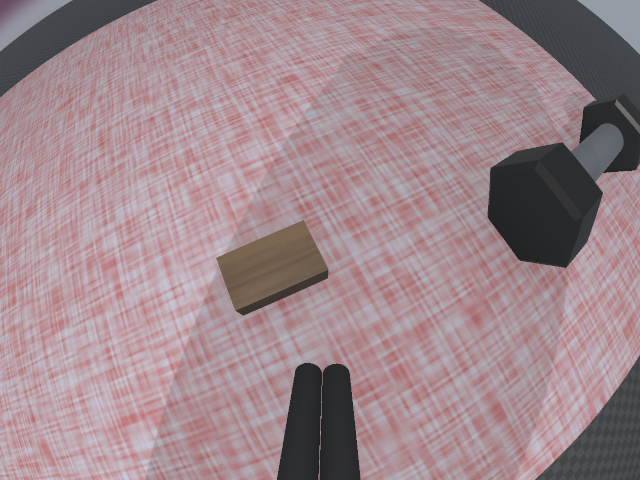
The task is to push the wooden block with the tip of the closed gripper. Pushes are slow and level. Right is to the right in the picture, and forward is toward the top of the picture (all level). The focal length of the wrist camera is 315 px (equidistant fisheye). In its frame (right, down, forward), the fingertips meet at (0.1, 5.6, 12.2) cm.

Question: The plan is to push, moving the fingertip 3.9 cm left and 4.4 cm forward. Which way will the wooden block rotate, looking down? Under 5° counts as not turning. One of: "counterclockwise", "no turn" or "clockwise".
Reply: clockwise
